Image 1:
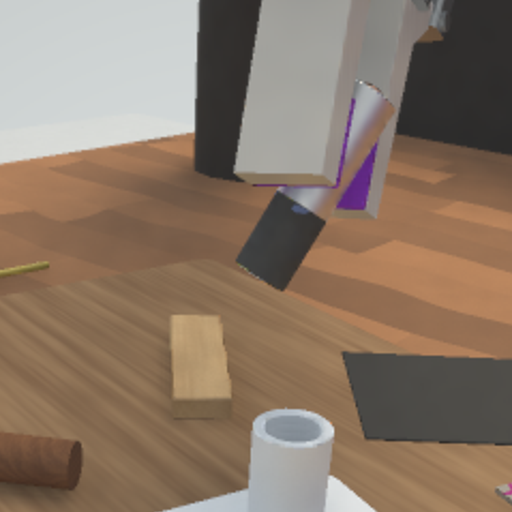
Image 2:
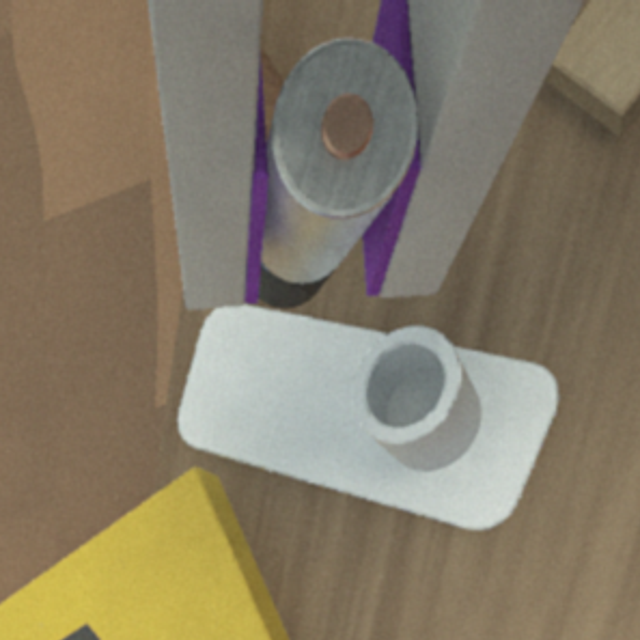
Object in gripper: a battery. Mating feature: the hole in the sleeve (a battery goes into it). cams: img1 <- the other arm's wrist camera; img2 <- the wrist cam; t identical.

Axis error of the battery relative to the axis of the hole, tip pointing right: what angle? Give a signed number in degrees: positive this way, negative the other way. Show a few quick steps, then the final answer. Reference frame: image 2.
Tip at (286, 257)
50 mm back along its center line: (345, 130)
If it were straight, that would be at (100, 32)
The difference has a component of 226.7 px right
At about 9.67 px/mm, that's 226.7 / 9.67 = 23.4 mm
Its upper end leans asin(23.4 / 50) = 28° that way, so its tip points left
Answer: -28

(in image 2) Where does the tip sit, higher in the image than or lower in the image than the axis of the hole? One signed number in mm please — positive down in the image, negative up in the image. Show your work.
Tip at (286, 257), hole at (403, 385)
Gap along the axis ≈ 42.6 mm
Pushed straight in, it lands at (362, 350)
Its miss has a component of 42.5 px up in the image
Scale that way ≈ 5.17 px/mm
Offset = 42.5 / 5.17 = 8.2 mm
Answer: -8.2

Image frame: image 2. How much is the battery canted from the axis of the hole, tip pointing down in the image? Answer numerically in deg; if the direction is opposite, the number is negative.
-13
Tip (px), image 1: (258, 277)
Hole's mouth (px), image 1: (293, 426)
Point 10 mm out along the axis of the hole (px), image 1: (296, 394)
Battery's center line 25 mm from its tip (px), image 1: (313, 187)
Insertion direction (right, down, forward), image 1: [-0.06, 0.86, 0.50]
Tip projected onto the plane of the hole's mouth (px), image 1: (249, 427)

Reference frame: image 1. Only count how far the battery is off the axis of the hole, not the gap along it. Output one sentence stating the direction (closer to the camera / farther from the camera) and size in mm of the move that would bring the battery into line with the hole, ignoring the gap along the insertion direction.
Move it 2.3 mm farther from the camera.

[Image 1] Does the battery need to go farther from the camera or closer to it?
Farther from the camera, by 2.3 mm.
